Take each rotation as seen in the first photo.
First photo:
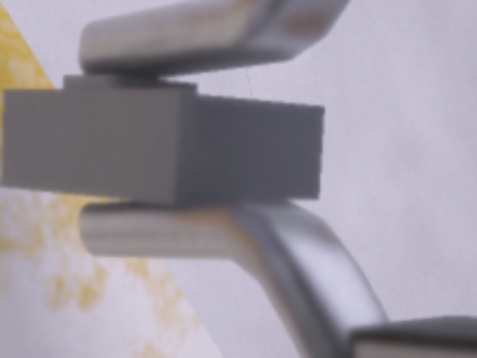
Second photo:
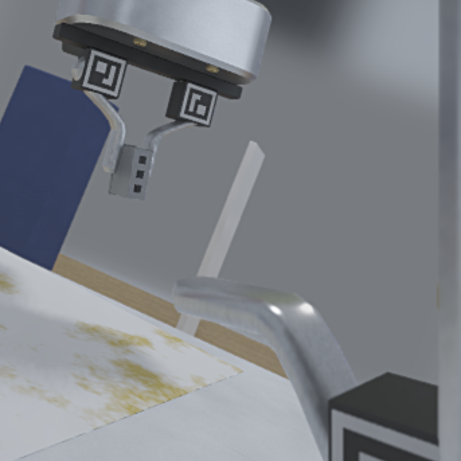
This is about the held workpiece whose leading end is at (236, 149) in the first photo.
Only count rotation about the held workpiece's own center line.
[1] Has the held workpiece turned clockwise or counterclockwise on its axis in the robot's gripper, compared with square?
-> Clockwise

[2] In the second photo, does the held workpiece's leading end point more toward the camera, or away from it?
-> Toward

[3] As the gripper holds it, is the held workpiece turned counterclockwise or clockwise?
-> Clockwise
